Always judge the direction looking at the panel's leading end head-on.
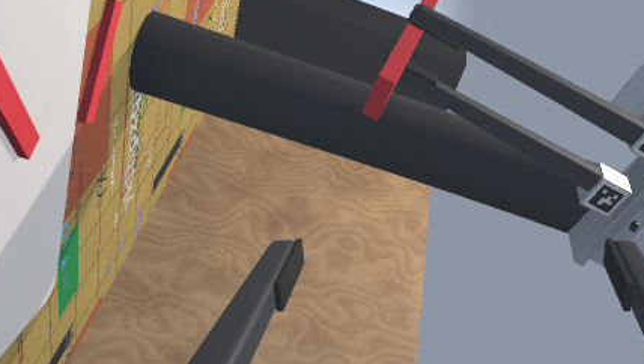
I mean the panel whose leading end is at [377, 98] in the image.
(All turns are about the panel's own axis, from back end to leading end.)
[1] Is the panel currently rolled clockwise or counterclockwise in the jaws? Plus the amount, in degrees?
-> 6° counterclockwise
